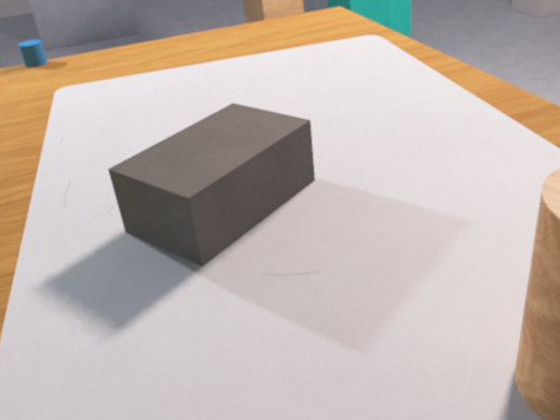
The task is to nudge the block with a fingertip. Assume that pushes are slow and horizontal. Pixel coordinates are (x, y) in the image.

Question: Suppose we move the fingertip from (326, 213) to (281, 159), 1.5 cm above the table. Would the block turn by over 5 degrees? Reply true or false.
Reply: true
